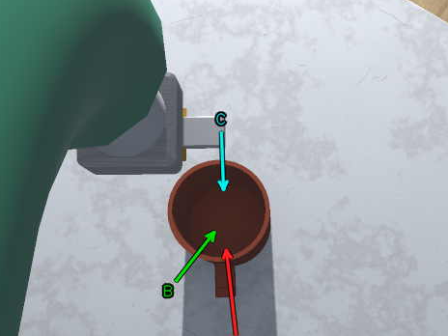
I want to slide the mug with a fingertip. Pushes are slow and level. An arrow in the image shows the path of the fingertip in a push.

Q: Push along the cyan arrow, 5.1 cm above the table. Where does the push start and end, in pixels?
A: From (221, 132) to (223, 189)

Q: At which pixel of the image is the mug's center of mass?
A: (225, 225)

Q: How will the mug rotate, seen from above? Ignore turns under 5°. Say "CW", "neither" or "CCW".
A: neither
